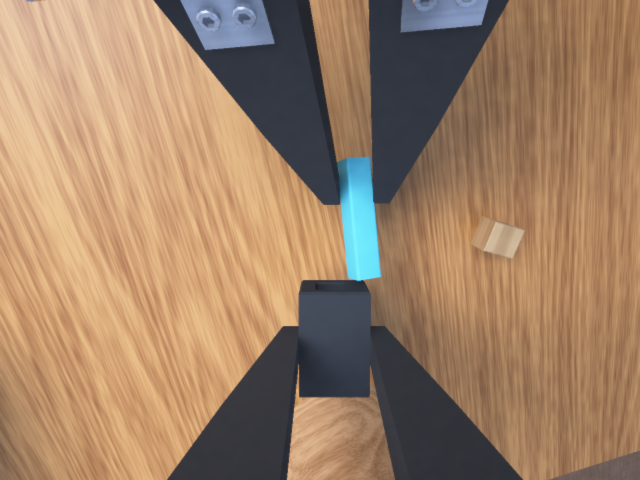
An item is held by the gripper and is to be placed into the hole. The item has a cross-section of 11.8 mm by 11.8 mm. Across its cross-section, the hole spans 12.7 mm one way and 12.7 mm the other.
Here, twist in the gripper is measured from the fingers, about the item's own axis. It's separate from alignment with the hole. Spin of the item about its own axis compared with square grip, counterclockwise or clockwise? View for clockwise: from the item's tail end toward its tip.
Counterclockwise

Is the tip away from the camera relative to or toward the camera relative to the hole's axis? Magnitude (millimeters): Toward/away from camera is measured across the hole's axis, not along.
Away, 10 mm
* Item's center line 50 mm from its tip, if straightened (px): [365, 164]

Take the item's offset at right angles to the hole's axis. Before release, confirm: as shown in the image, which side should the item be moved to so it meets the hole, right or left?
Left

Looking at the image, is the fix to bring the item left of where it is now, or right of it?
The fix is to bring it left.
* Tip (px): [364, 276]

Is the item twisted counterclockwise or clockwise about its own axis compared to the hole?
Counterclockwise

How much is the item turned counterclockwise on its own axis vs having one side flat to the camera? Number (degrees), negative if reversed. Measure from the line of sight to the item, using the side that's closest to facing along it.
26
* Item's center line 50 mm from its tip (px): [353, 166]

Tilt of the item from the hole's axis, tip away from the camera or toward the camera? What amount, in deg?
Toward, 3°
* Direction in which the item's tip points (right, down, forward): [0.10, 0.99, 0.05]
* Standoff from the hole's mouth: 2 mm
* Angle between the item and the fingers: 64°
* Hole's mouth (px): [331, 286]

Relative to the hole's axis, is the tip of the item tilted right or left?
Right
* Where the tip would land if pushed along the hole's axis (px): [364, 281]
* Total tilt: 6°
